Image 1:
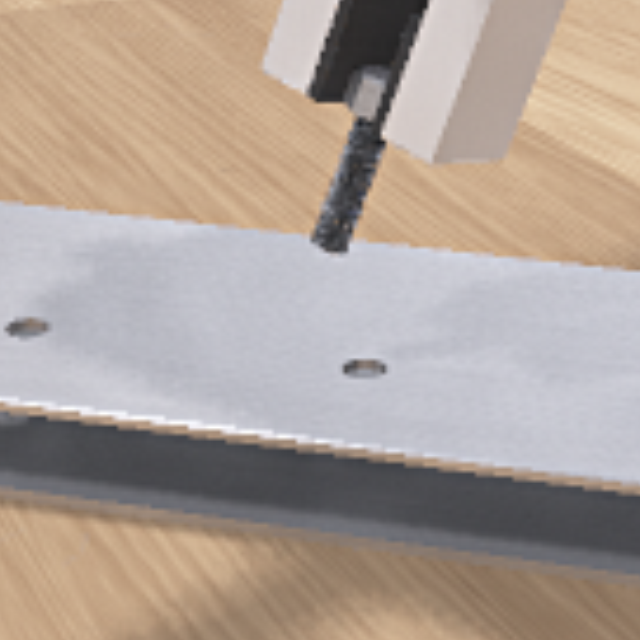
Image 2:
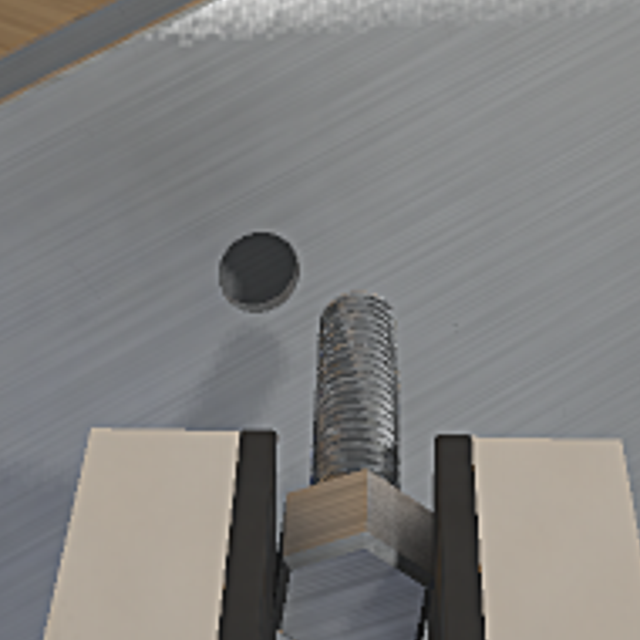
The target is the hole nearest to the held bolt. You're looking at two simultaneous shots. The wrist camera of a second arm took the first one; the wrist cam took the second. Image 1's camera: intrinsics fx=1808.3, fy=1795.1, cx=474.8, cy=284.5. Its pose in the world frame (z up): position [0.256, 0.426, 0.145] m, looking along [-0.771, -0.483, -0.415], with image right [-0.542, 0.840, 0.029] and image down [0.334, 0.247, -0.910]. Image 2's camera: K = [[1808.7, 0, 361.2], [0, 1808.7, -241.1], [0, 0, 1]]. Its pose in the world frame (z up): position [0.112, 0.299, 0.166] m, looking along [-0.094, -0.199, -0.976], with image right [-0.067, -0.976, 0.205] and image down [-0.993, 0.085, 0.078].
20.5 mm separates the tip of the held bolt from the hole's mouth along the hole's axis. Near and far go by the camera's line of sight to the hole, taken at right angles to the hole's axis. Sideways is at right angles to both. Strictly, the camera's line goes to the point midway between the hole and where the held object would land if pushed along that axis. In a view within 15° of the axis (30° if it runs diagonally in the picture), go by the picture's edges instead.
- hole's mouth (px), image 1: (364, 369)
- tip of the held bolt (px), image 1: (328, 246)
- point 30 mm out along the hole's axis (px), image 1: (365, 188)
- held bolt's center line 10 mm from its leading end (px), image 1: (350, 186)
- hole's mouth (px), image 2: (259, 272)
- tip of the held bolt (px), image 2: (358, 322)
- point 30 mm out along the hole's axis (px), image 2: (324, 426)
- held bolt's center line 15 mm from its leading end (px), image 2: (355, 462)
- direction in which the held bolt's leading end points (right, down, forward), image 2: [0.01, -0.33, 0.94]
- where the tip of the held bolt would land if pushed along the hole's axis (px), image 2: (310, 231)
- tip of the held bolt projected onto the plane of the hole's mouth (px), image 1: (328, 368)
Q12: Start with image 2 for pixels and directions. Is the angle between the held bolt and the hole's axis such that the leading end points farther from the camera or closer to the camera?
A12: closer
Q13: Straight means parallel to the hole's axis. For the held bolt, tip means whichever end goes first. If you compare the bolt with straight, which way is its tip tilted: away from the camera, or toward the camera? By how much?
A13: Toward the camera, 9 degrees
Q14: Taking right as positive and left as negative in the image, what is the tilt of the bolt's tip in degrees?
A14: 17°
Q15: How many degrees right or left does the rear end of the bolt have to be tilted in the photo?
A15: 17° right.
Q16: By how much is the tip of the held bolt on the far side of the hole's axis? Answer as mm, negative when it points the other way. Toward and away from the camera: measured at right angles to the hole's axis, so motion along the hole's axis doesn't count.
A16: -1
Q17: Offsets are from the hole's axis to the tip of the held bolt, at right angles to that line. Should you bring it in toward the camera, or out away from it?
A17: Out away from it
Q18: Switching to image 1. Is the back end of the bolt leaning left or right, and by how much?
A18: Right, 19°
